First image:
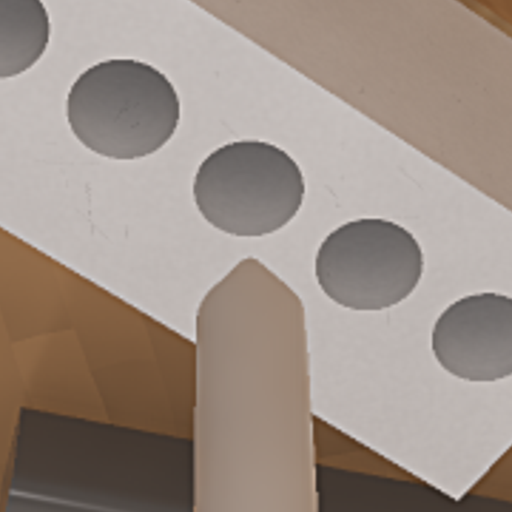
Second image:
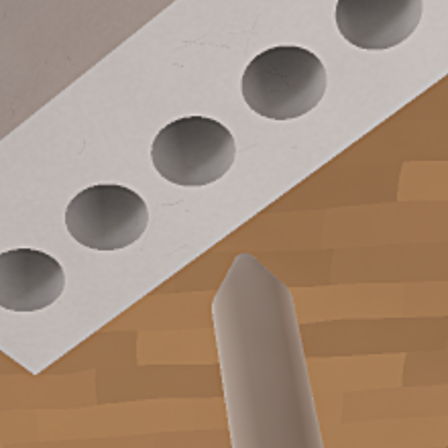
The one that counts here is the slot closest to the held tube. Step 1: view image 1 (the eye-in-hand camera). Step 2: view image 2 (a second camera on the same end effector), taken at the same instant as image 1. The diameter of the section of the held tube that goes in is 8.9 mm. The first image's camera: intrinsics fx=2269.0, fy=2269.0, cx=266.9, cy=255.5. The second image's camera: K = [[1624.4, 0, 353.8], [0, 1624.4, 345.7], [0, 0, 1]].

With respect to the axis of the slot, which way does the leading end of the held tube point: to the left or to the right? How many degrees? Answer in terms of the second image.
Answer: 0°

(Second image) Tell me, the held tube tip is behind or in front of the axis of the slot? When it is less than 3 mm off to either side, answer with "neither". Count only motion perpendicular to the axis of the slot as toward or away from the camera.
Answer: neither

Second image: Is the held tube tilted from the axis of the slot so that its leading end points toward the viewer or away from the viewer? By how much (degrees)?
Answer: 0°

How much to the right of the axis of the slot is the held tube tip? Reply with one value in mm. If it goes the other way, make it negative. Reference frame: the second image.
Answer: +4

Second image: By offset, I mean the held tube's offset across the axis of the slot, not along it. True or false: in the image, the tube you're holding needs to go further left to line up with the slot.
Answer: True

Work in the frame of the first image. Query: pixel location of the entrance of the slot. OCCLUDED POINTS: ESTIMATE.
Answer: (248, 189)

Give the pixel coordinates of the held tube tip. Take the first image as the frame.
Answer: (250, 269)

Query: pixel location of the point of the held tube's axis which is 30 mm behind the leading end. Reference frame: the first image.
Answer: (255, 484)

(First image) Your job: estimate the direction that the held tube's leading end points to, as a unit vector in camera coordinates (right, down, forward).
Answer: [-0.02, -0.52, 0.85]

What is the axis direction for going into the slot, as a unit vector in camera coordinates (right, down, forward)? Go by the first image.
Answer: [-0.02, -0.52, 0.85]

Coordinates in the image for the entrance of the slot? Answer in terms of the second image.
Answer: (193, 152)

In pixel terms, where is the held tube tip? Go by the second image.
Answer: (244, 260)

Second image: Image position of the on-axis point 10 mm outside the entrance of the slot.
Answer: (201, 201)

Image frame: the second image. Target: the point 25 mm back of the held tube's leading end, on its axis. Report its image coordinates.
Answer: (271, 414)

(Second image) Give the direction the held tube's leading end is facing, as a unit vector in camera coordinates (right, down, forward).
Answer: [-0.16, -0.66, 0.74]

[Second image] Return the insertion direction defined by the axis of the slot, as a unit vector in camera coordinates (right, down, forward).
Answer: [-0.16, -0.66, 0.74]

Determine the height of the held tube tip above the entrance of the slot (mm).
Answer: 21 mm

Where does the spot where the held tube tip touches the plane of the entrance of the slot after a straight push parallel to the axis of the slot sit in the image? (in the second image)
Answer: (225, 155)

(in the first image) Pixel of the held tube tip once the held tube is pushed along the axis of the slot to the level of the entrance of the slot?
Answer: (247, 151)
